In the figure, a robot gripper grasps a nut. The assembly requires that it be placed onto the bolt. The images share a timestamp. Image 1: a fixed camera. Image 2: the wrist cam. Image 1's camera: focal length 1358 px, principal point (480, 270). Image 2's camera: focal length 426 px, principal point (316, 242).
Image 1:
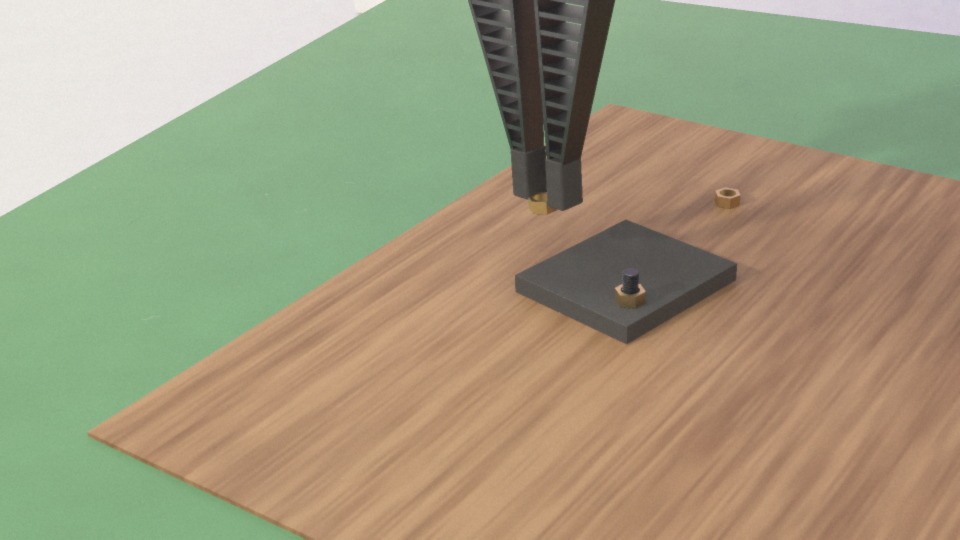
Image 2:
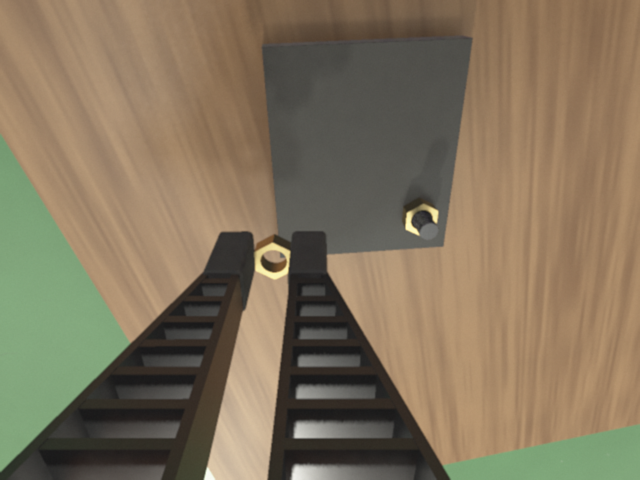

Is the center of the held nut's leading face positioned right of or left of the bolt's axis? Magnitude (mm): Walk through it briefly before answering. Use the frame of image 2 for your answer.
Leading end at (275, 251), bolt at (429, 231)
Gap along the axis ≈ 8.7 mm
Pushed straight on, it lands at (275, 235)
Its miss has a component of 147.6 px left
Scale that way ≈ 3.47 px/mm
Offset = 147.6 / 3.47 = 42.5 mm
So: left, 42.5 mm
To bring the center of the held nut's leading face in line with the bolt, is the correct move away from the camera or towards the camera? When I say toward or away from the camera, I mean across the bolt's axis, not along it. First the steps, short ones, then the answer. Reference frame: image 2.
Image 2: leading end at (275, 251), bolt at (429, 231)
Image 1: leading end at (543, 209), bolt at (630, 271)
Let g be the gap along the axis, d the offset away from image 2's camera, and s the offset to the right in image 2
s ≈ -42.5 mm
In image 2 it looks -16.5 mm out along the axis: 0.57 g + 0.79 d + 0.24 s = -16.5
In image 1 it looks 22.1 mm out along the axis: 0.88 g - 0.44 d - 0.19 s = 22.1
Solving: g = 8.8 mm, d = -14.3 mm
So: away
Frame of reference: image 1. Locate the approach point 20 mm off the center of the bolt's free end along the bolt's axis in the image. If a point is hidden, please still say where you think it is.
(632, 221)
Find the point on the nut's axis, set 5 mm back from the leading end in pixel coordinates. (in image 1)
(542, 197)
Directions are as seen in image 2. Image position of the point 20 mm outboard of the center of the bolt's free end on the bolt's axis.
(453, 270)
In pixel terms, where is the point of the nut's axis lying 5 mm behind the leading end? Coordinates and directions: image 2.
(273, 261)
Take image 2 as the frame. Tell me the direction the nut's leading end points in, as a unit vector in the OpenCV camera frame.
[0.00, -0.49, 0.87]
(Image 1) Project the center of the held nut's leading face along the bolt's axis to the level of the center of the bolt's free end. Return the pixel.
(543, 230)
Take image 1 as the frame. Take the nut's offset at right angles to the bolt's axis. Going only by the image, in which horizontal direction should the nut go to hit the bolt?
Rightward
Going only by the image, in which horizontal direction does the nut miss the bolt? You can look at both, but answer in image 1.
Leftward
